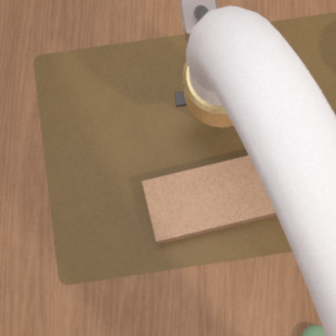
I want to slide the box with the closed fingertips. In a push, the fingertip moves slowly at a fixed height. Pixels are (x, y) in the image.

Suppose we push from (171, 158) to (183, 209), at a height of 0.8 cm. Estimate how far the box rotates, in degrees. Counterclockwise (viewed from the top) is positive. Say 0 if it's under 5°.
27
